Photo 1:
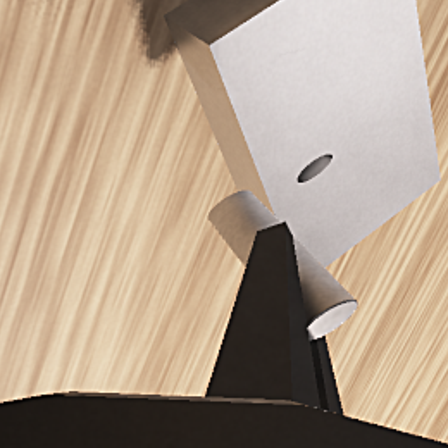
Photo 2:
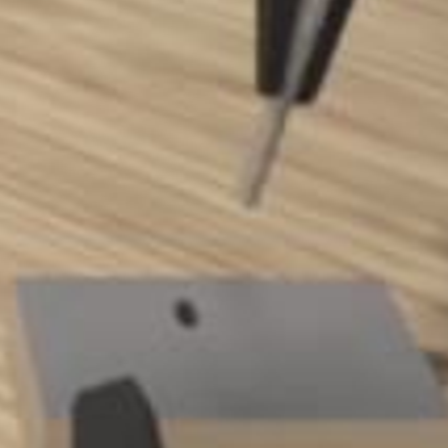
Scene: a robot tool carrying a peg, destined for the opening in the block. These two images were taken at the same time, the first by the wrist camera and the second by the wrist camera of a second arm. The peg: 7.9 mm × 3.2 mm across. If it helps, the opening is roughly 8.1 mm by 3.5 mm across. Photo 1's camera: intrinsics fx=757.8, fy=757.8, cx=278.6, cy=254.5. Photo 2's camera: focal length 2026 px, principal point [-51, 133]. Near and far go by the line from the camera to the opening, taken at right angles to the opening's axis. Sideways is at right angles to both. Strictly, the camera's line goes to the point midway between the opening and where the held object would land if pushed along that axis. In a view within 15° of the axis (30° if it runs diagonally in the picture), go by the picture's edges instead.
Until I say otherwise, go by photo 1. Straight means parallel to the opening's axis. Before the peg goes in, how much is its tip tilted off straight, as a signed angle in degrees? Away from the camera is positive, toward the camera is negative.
+16°

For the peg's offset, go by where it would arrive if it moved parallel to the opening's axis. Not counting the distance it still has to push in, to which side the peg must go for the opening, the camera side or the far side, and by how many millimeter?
To the far side, 19 mm.

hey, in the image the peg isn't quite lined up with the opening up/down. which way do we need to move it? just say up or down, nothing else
up

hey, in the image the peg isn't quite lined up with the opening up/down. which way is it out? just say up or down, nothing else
down

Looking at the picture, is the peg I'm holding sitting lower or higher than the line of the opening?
lower
